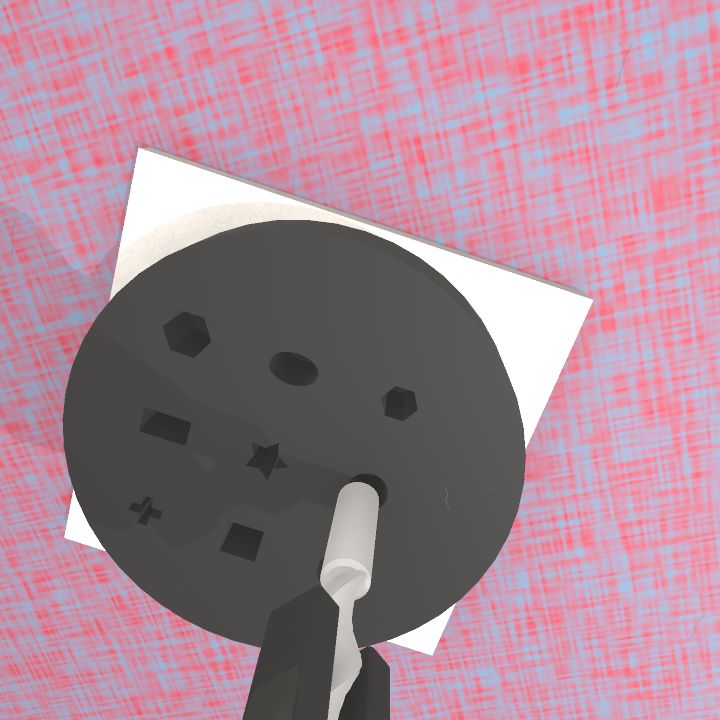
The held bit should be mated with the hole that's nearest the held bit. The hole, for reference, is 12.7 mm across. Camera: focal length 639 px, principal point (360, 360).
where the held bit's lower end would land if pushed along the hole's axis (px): (358, 498)
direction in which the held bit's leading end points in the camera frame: [0.08, -0.31, 0.95]
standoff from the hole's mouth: 0.2 mm
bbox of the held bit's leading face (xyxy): [342, 483, 375, 512]
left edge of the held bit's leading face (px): (342, 495)
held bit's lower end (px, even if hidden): (358, 498)
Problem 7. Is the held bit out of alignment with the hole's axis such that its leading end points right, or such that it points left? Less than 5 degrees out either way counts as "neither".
neither
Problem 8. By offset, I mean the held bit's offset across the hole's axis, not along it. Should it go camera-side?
Yes.
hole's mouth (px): (366, 492)
